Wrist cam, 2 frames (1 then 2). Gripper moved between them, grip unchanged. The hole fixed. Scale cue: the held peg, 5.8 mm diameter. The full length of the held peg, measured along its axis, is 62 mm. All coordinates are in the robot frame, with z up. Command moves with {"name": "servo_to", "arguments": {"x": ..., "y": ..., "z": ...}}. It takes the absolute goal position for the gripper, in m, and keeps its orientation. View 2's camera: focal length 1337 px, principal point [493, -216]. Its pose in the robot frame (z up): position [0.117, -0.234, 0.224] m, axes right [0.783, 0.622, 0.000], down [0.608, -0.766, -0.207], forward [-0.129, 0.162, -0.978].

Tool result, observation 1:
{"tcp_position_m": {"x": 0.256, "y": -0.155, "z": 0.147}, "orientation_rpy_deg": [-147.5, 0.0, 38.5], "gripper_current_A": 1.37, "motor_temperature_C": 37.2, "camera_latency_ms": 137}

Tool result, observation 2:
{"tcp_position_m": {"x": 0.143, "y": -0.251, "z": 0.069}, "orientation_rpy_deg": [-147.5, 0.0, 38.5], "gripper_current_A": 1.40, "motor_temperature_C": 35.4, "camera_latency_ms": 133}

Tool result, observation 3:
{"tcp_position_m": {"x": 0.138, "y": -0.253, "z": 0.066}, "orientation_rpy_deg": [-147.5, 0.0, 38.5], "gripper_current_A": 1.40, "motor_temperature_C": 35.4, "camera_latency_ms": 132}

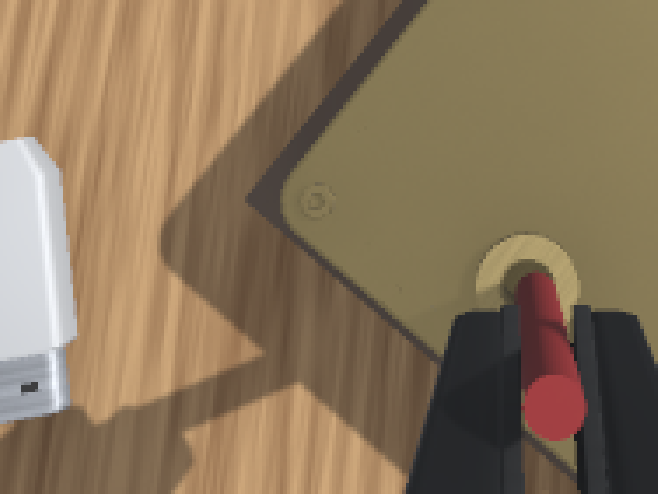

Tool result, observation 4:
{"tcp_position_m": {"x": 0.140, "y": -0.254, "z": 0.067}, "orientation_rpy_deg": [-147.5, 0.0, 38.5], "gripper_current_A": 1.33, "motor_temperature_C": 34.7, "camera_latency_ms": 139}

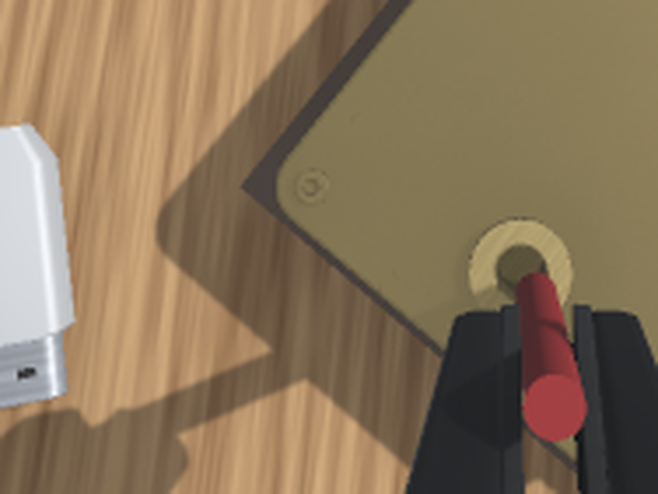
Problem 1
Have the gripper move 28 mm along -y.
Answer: {"name": "servo_to", "arguments": {"x": 0.140, "y": -0.282, "z": 0.067}}
